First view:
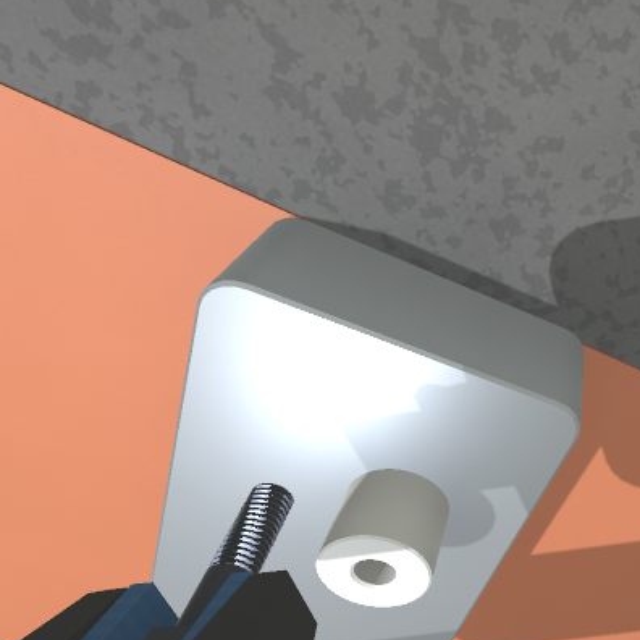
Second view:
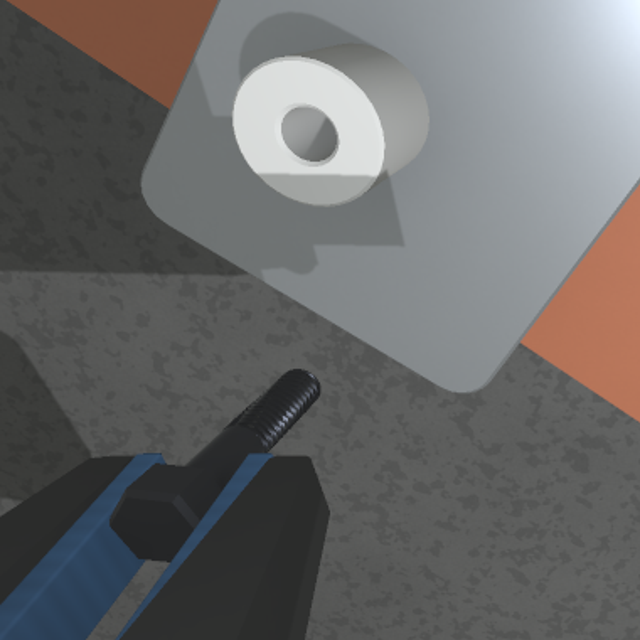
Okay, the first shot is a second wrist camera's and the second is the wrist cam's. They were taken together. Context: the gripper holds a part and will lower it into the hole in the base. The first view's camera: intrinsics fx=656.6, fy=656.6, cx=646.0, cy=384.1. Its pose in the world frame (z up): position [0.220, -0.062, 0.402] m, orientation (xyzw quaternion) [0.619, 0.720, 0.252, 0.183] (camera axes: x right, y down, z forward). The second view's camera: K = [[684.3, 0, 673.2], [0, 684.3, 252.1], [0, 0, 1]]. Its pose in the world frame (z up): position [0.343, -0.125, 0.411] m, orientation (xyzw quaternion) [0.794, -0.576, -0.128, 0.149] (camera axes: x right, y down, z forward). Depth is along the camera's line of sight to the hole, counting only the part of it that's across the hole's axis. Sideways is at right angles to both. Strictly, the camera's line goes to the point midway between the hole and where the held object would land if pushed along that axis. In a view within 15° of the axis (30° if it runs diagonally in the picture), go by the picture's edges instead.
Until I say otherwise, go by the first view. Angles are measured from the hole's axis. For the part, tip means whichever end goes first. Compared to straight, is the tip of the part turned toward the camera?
Yes
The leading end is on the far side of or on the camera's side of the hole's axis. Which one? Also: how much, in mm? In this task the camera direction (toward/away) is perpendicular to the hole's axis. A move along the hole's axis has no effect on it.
23.0 mm to the camera's side
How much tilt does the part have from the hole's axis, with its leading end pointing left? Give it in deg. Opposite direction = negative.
1
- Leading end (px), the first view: (273, 495)
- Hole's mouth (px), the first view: (374, 574)
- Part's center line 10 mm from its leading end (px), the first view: (237, 563)
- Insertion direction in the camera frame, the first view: [-0.05, -0.59, 0.81]
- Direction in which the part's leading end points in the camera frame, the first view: [-0.05, -0.62, 0.78]
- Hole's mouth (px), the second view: (306, 135)
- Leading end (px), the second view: (301, 385)
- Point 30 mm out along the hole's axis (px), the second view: (101, 223)
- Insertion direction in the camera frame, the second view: [0.03, -0.38, 0.92]
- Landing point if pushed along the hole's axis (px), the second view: (340, 344)
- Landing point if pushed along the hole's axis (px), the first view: (302, 443)
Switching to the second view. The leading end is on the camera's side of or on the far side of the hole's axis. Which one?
Far side
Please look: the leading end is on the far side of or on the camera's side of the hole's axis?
Far side
